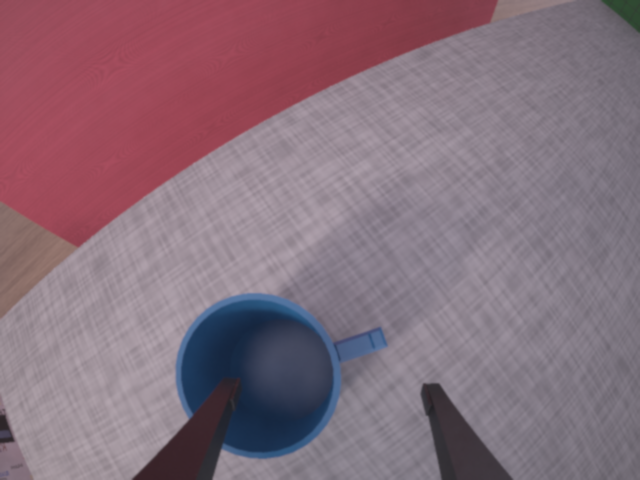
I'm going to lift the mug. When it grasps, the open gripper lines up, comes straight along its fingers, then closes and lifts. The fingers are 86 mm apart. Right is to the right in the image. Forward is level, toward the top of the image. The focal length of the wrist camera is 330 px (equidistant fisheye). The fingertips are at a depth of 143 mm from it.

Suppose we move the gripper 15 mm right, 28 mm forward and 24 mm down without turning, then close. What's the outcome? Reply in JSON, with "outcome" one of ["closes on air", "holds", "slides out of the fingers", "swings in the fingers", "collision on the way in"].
{"outcome": "holds"}

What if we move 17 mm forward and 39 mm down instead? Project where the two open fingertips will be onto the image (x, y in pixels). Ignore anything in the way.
[259, 351] and [403, 354]

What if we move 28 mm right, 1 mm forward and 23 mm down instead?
[303, 380] and [458, 377]
